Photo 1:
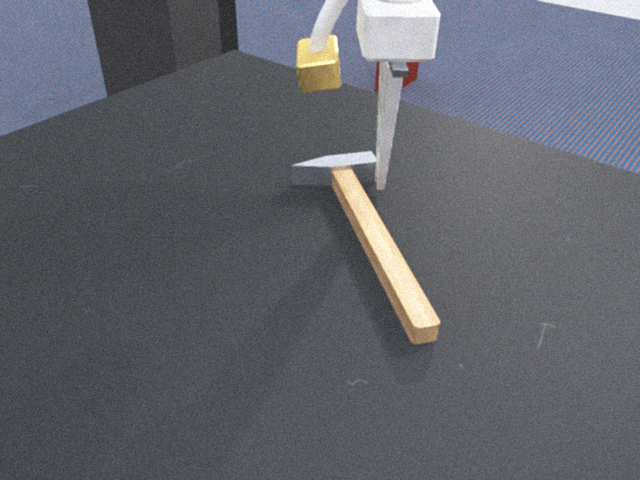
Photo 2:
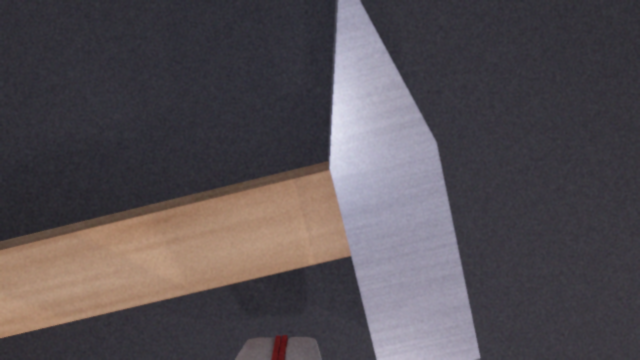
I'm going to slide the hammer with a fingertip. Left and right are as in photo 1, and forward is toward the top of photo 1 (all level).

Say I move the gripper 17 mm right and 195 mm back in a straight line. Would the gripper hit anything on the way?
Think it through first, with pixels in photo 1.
Path of the gripper's tip: [379, 185] to [429, 343]
Height above the table: 7 mm to 7 mm
After 99 mm, a finger hits the hammer at [398, 250].
Answer: Yes
